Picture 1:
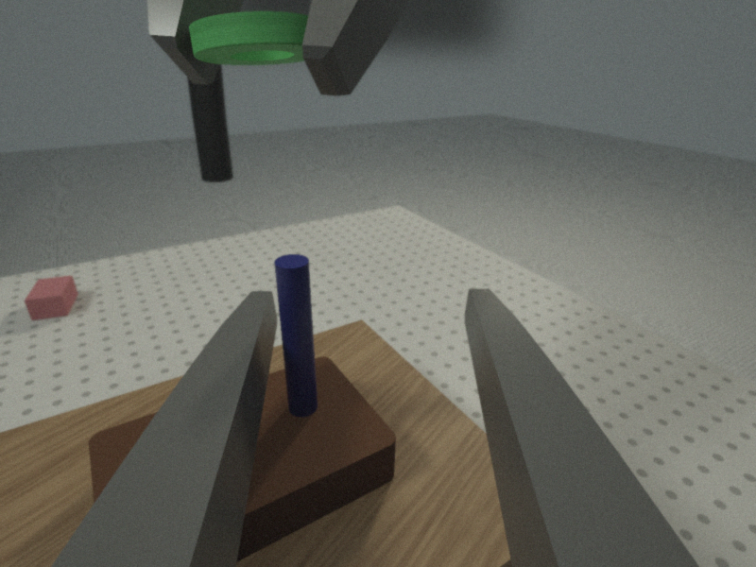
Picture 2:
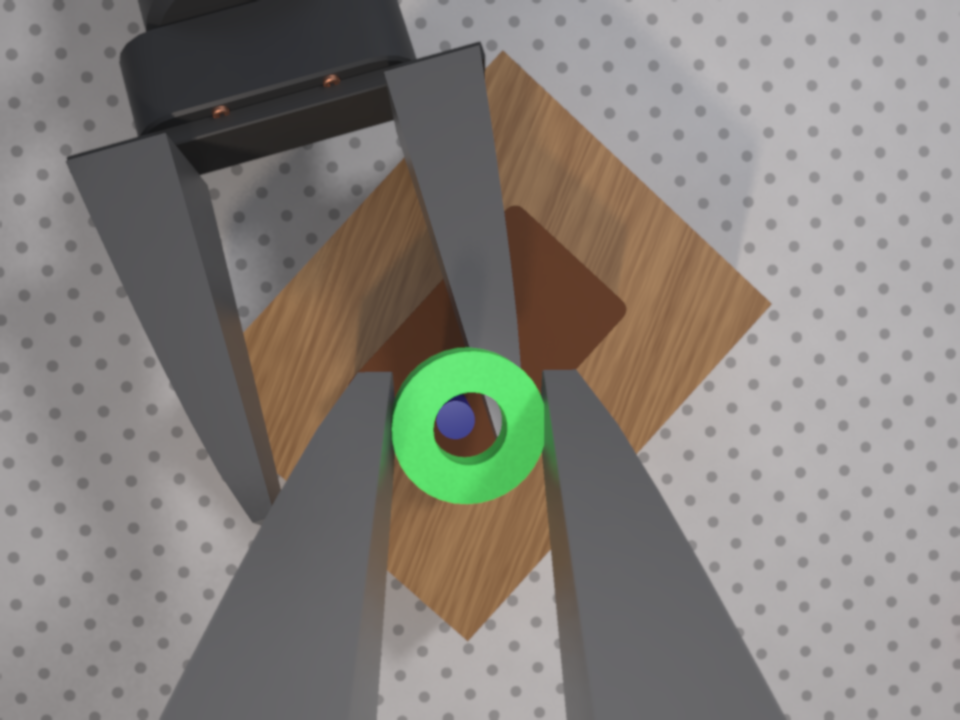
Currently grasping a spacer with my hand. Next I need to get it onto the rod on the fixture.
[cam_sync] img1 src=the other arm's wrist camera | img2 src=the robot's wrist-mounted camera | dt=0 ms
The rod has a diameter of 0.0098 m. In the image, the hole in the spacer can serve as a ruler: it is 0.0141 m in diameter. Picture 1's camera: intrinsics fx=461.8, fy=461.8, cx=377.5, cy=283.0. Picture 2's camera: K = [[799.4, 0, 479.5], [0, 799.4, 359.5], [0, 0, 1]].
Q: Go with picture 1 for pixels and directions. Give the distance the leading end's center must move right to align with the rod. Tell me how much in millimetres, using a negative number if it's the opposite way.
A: 2.9

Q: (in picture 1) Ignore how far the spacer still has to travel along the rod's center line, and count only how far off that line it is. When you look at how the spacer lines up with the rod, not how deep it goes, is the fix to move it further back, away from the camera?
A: Yes

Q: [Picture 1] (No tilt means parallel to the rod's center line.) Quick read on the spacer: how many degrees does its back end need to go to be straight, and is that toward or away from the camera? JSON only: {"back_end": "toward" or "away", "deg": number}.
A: {"back_end": "toward", "deg": 9.9}

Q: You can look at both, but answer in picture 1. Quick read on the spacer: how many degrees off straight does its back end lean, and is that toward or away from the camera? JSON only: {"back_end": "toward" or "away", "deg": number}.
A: {"back_end": "away", "deg": 9.9}

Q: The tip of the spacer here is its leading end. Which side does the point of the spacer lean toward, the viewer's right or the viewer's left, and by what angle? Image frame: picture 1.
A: The viewer's right, 2.5°

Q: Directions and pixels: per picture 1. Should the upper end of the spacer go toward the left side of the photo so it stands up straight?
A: No
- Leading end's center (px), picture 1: (262, 56)
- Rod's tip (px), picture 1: (291, 261)
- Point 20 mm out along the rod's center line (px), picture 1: (286, 192)
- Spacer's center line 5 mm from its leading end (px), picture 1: (259, 31)
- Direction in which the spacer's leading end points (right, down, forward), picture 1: [0.06, 0.95, 0.32]
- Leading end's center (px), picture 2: (466, 422)
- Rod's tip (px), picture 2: (455, 420)
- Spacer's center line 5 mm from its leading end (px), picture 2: (470, 428)
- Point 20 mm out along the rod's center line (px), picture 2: (457, 428)
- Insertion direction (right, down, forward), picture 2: [-0.05, -0.02, 1.00]
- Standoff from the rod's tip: 52.8 mm
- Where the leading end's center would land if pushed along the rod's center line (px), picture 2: (458, 401)
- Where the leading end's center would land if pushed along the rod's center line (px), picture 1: (281, 267)

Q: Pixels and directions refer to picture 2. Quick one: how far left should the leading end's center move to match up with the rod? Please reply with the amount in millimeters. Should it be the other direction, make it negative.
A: 0.8

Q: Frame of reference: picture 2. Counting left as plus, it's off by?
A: -0.8 mm

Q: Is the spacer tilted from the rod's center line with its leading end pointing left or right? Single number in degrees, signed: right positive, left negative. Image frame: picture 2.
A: -6.8
